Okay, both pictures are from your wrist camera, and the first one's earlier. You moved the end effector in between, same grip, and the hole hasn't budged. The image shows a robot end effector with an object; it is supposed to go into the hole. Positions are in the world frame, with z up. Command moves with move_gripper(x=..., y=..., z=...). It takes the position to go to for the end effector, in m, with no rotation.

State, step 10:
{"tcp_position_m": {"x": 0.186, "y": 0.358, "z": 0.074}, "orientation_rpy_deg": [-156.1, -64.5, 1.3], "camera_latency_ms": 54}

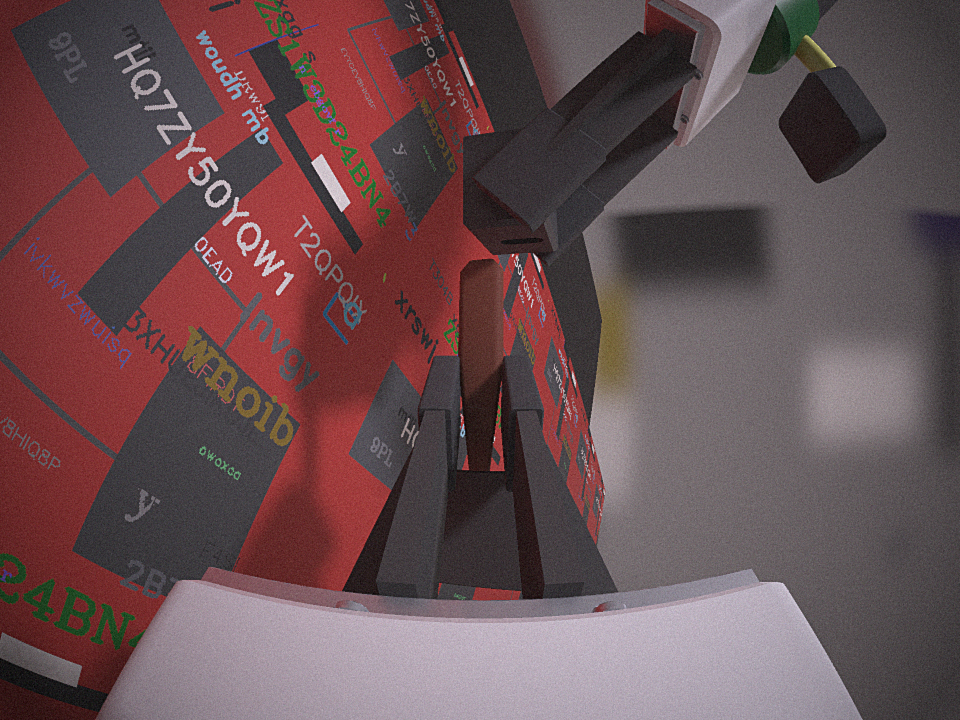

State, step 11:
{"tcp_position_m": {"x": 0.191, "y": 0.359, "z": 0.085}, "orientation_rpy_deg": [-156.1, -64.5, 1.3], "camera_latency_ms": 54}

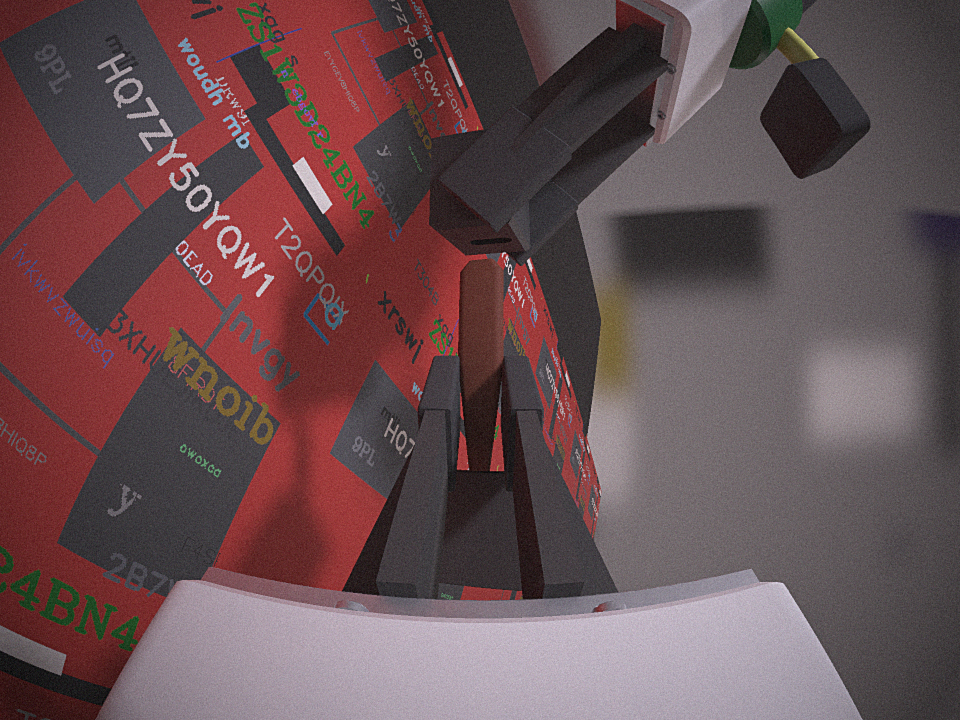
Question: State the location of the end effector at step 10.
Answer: {"x": 0.186, "y": 0.358, "z": 0.074}
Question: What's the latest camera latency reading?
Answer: 54 ms
